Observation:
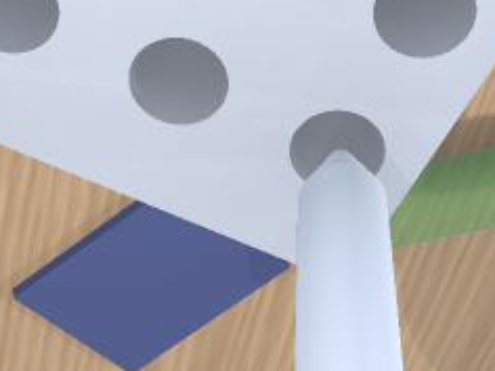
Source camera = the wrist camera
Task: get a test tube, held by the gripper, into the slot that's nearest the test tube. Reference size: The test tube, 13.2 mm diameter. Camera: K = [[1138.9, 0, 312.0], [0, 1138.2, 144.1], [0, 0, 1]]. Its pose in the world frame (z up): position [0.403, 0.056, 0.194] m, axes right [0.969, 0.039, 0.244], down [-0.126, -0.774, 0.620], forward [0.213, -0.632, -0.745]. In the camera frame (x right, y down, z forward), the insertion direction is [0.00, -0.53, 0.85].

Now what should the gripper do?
It's lined up and straight, so push it straight in.
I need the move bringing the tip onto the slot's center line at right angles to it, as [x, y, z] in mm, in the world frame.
[-0.5, 0.4, -0.2]
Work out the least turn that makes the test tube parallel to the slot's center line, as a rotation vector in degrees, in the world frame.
[0, 0, 0]
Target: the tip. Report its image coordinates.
(340,158)
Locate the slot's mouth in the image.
(337,151)
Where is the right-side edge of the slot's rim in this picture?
(385,150)
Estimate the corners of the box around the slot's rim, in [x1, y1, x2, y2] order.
[289, 110, 385, 191]
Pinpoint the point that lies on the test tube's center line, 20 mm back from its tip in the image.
(343,234)
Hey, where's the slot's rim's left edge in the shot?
(289,153)
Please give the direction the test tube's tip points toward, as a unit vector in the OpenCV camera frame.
[0.00, -0.53, 0.84]
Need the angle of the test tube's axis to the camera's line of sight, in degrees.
33.0
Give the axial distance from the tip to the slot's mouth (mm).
1.3
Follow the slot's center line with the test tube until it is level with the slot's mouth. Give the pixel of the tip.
(340,153)
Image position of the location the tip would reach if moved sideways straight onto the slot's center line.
(337,156)
